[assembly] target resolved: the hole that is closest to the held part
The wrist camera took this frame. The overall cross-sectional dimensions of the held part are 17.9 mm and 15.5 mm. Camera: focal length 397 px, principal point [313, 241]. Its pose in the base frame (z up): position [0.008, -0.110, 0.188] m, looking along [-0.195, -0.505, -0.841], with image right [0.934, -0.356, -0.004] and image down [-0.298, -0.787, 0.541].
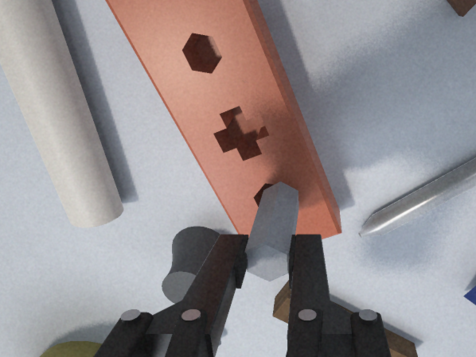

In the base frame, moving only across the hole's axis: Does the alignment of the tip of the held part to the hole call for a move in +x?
No

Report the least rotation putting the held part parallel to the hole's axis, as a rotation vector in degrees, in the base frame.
[0, 2, 0]

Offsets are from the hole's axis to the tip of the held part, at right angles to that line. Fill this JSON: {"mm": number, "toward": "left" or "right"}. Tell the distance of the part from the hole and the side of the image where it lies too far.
{"mm": 3.5, "toward": "right"}

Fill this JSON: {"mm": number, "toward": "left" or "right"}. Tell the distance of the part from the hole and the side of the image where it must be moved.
{"mm": 3.5, "toward": "left"}

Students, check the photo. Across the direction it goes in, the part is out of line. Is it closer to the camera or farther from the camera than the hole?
Closer

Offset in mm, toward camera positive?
2.5 mm

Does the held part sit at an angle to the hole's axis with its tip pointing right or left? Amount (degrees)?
Right, 1.5 degrees

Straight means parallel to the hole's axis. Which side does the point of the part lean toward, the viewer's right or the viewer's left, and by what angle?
The viewer's right, 1.5°

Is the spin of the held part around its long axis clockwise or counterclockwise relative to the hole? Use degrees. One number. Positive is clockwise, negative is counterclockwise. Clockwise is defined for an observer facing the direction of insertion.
20.8

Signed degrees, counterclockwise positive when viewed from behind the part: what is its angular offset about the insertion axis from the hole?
-20.8

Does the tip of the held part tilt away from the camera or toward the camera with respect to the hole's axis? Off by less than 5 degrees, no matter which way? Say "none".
none

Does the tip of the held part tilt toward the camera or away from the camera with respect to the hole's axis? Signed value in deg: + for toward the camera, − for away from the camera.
1.5

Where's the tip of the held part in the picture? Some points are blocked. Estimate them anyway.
[281, 198]

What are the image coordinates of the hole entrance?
[273, 200]

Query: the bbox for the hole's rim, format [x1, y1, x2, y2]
[254, 183, 292, 216]

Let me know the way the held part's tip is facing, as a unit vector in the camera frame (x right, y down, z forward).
[0.03, -0.56, 0.83]

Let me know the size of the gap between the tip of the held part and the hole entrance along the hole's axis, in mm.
1.6 mm

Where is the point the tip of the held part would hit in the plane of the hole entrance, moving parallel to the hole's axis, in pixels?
[281, 197]
